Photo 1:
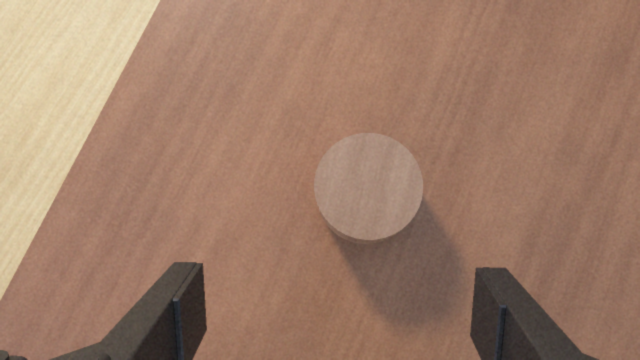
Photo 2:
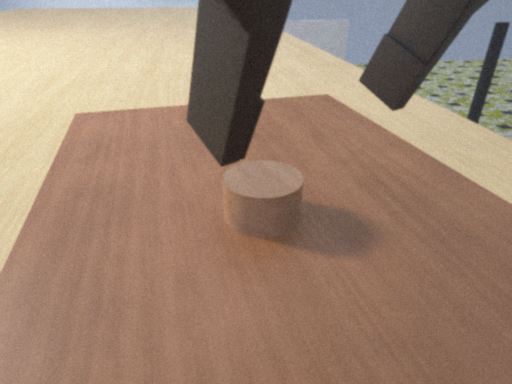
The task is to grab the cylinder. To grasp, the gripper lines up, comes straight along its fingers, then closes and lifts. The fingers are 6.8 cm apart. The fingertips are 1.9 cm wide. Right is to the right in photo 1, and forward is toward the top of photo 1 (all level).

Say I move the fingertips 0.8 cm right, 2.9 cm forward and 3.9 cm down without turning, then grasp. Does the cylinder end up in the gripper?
No.
